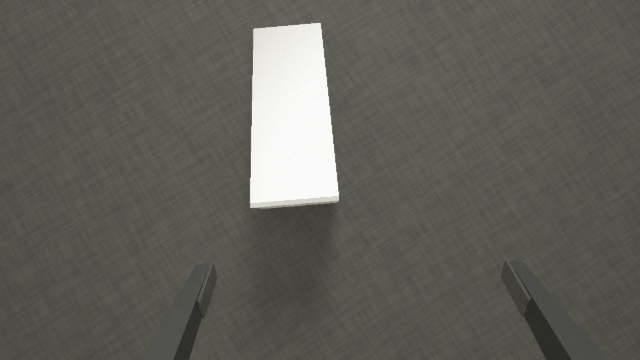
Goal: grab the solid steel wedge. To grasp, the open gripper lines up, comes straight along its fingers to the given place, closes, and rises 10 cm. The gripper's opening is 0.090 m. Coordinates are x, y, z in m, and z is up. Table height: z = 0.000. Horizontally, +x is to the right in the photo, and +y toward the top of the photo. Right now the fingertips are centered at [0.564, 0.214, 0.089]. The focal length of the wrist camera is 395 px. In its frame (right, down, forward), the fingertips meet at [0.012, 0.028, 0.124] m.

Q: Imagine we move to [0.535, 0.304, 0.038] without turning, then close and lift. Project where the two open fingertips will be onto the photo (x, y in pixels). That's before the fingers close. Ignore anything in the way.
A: [189, 56] and [384, 54]

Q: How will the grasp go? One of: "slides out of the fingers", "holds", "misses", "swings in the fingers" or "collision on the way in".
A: misses

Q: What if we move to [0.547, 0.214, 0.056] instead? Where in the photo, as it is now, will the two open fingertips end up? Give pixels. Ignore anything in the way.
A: [197, 257] and [423, 256]

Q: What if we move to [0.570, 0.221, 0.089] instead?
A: [237, 247] and [522, 245]
